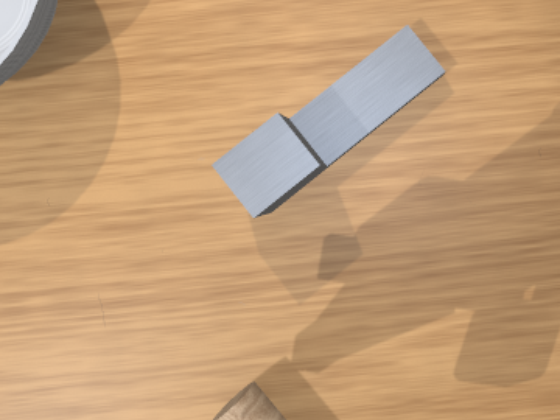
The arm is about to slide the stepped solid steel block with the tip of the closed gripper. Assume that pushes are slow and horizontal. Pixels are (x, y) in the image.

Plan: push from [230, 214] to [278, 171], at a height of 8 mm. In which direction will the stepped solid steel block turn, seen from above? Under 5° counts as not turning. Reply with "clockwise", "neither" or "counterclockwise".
neither
